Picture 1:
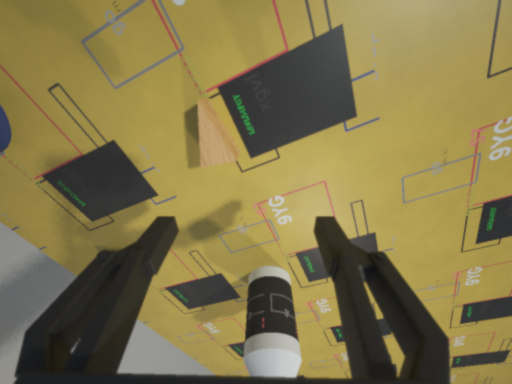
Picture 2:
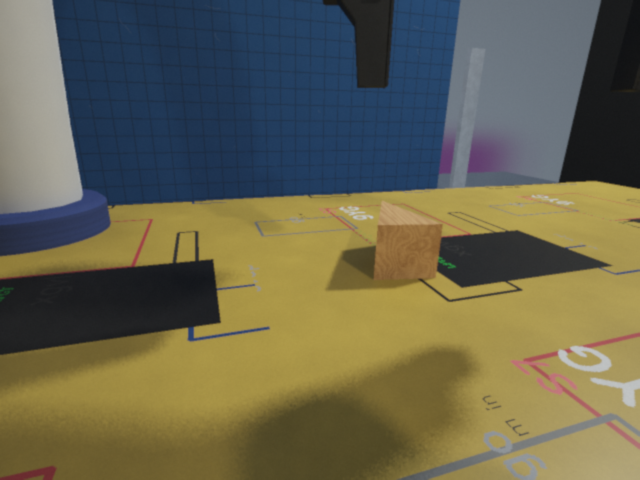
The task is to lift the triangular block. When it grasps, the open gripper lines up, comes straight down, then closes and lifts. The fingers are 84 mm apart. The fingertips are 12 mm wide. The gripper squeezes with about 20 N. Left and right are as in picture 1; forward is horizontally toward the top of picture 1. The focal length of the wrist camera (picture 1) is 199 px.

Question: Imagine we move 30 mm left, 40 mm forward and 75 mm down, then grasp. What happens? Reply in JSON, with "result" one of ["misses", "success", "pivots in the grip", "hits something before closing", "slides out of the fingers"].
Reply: {"result": "success"}

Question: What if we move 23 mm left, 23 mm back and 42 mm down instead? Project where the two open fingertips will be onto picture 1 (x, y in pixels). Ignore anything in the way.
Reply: [173, 211] and [271, 211]
